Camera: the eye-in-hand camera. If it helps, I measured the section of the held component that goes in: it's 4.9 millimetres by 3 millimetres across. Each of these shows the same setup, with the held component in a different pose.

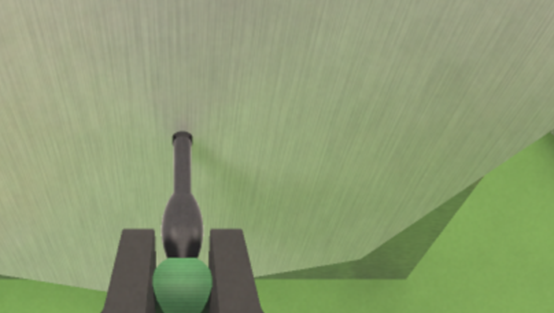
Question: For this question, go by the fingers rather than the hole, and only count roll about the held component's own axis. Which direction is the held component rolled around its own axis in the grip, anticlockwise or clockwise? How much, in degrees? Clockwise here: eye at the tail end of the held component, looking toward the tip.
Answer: 0.0°
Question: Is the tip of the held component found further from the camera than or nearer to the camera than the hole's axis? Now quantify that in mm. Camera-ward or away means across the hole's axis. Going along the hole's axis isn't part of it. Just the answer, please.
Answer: 0.0 mm
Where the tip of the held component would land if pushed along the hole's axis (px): [182, 140]

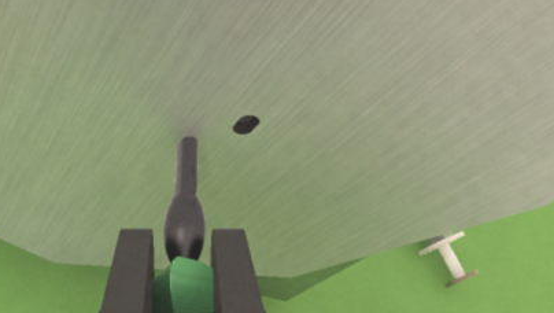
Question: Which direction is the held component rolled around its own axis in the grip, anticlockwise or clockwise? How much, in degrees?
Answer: Clockwise, 24.5°
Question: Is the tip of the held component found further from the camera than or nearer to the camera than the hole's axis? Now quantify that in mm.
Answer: Further, 4.8 mm
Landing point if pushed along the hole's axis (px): [187, 142]

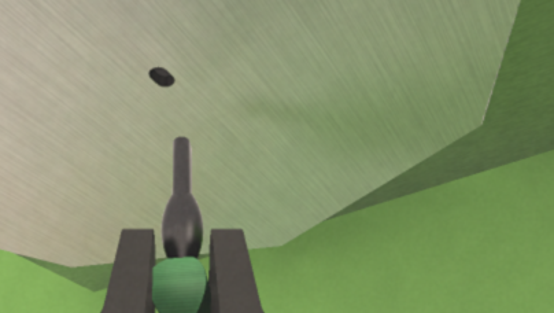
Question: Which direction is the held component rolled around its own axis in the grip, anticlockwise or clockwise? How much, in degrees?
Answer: Anticlockwise, 9.1°
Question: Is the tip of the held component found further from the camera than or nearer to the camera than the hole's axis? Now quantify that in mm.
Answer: Further, 4.6 mm
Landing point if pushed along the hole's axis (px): [182, 95]

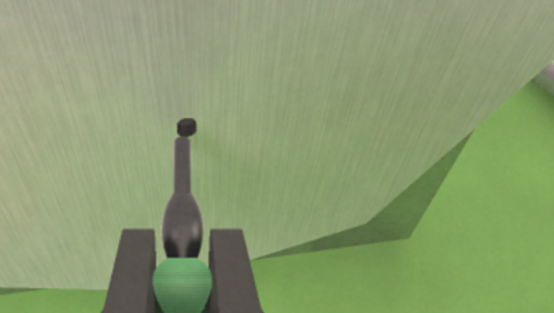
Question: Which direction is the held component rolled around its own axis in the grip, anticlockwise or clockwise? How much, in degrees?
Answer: 0.0°
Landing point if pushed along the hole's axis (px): [179, 128]

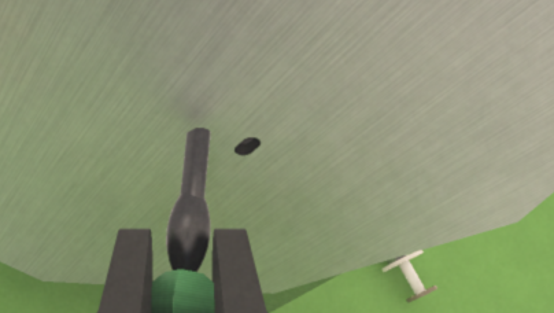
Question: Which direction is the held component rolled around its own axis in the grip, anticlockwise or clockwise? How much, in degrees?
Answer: Clockwise, 29.9°
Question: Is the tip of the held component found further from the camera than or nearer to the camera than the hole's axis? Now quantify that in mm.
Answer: Nearer, 7.5 mm
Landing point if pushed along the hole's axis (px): [198, 121]

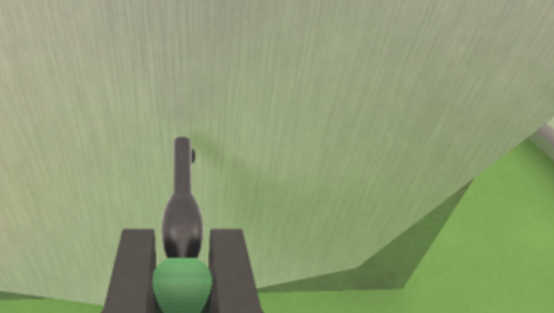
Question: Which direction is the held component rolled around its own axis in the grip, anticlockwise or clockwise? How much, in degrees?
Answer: Anticlockwise, 0.6°
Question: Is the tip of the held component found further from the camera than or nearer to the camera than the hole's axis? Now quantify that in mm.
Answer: Nearer, 8.0 mm
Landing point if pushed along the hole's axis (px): [181, 128]

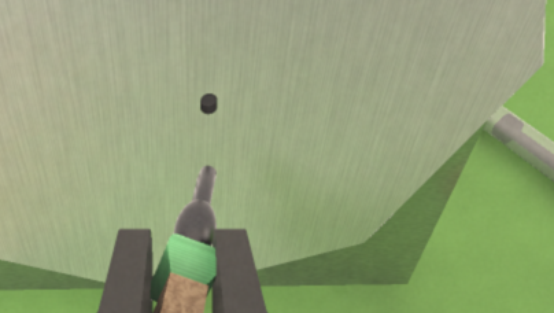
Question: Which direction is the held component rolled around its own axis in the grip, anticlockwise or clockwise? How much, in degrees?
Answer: Clockwise, 19.0°
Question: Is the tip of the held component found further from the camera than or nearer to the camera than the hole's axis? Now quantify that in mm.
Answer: Nearer, 0.2 mm
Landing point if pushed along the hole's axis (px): [202, 103]

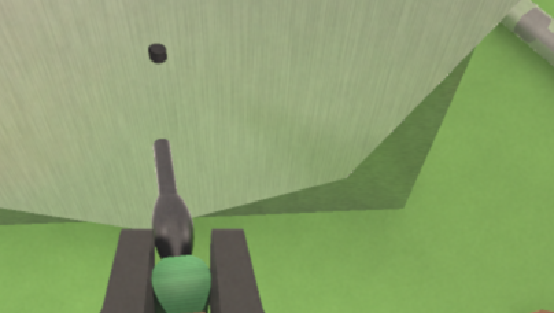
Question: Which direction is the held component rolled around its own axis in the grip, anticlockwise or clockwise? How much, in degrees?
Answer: Anticlockwise, 0.1°
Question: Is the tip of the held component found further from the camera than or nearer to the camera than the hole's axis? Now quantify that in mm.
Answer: Nearer, 1.3 mm
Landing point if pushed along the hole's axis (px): [163, 48]
